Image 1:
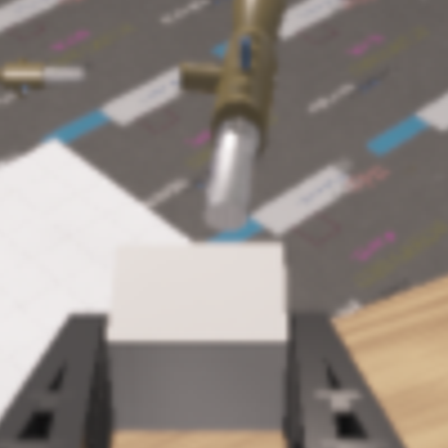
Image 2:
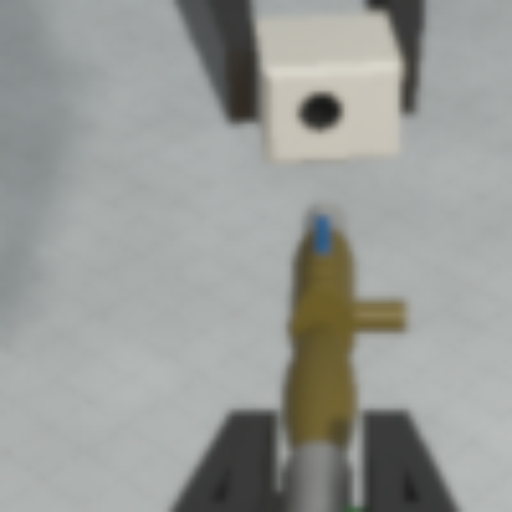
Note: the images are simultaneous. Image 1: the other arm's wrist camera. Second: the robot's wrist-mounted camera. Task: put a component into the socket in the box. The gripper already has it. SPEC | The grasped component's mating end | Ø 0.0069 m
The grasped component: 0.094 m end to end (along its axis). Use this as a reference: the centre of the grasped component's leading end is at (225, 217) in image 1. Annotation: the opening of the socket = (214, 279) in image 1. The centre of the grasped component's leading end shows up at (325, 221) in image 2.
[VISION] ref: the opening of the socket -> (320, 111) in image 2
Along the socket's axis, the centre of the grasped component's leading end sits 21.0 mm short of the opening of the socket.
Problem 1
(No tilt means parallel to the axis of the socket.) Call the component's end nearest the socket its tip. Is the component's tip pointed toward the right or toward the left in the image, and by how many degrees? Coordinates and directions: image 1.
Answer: Toward the left, 7.1°
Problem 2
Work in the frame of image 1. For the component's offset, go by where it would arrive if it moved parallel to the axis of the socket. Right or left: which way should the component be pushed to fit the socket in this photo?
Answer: It should be pushed to the left.
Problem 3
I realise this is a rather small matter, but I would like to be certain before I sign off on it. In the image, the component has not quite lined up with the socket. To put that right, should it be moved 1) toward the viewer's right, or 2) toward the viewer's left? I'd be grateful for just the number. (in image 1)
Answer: 2
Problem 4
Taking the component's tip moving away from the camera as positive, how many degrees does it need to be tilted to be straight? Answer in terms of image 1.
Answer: -7.7°
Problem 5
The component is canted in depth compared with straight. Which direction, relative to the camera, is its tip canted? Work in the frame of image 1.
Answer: Away from the camera
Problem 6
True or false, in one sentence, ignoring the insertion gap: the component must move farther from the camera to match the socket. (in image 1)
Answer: False, it must not move farther from the camera.
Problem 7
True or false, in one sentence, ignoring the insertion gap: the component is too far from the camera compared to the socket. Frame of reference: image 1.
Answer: True, it is too far from the camera.
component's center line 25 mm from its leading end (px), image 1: (244, 102)
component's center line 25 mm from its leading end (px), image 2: (323, 299)
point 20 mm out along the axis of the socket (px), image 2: (335, 176)
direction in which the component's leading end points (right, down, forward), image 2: [0.02, -0.51, 0.86]
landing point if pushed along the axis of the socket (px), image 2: (311, 151)
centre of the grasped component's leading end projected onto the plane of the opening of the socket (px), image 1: (225, 316)
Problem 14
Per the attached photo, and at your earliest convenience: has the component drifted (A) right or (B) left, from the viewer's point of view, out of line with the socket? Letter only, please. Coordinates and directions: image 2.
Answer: B
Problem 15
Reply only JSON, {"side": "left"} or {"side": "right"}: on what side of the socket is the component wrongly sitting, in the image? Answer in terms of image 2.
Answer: {"side": "left"}
